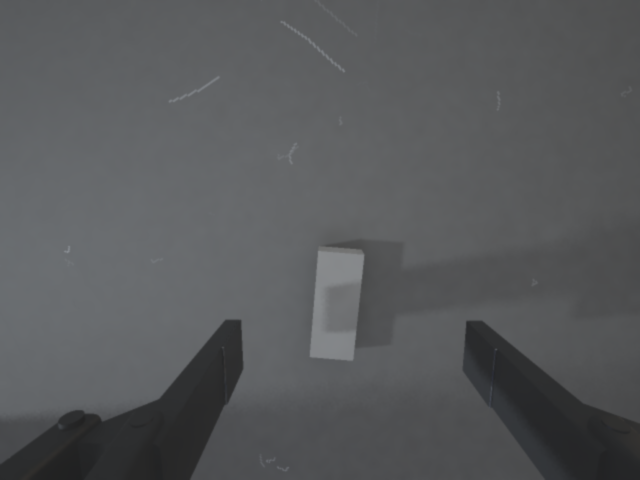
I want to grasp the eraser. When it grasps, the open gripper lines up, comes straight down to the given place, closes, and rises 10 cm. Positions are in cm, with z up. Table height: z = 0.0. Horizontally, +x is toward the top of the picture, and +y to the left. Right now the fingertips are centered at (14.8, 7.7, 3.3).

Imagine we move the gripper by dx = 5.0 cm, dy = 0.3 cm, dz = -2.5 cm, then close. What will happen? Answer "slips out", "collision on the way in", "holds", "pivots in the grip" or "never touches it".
never touches it
